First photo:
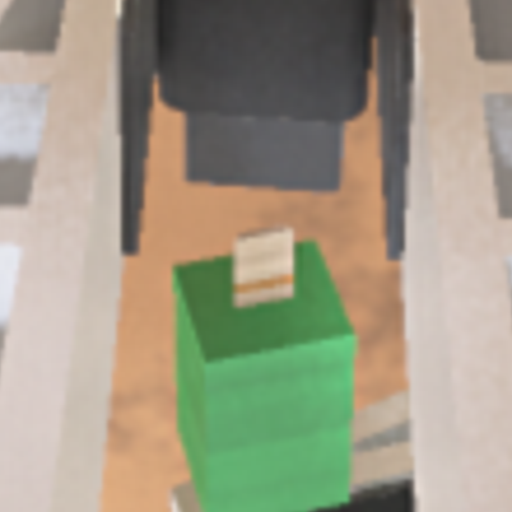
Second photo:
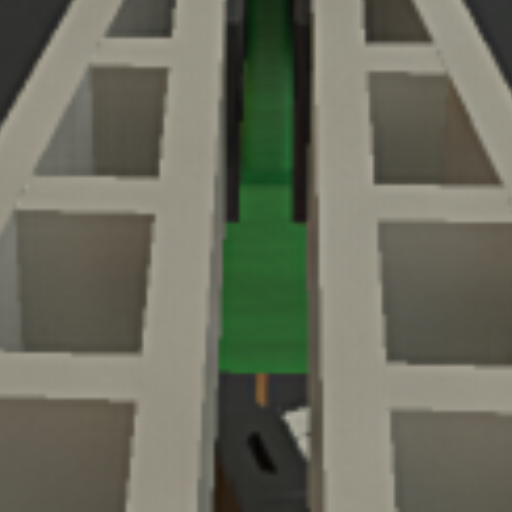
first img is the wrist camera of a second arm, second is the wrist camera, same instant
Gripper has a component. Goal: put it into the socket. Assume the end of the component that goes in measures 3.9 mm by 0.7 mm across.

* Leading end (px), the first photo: [262, 232]
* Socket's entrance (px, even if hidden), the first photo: [265, 158]
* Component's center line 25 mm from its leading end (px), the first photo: [261, 494]
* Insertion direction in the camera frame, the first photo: [-0.01, -0.83, -0.56]
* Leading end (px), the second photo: [260, 387]
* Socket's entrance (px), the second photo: [260, 453]
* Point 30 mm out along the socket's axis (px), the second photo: [265, 122]
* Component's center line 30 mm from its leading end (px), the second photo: [268, 42]
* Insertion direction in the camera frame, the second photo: [0.01, 0.88, 0.47]
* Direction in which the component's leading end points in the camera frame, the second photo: [0.01, 0.88, 0.47]
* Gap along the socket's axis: 6.3 mm
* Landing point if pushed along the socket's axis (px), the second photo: [259, 452]
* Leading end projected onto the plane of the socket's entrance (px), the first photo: [263, 157]

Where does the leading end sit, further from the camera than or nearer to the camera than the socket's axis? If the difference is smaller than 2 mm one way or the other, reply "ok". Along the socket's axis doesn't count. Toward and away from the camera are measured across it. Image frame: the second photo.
ok

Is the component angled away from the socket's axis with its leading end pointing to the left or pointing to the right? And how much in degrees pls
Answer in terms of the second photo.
0 deg

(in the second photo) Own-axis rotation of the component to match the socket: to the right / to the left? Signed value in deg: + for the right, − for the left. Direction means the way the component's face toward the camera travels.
20

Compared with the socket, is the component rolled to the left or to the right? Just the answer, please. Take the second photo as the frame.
Left

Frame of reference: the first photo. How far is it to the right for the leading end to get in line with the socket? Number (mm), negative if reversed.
0.2
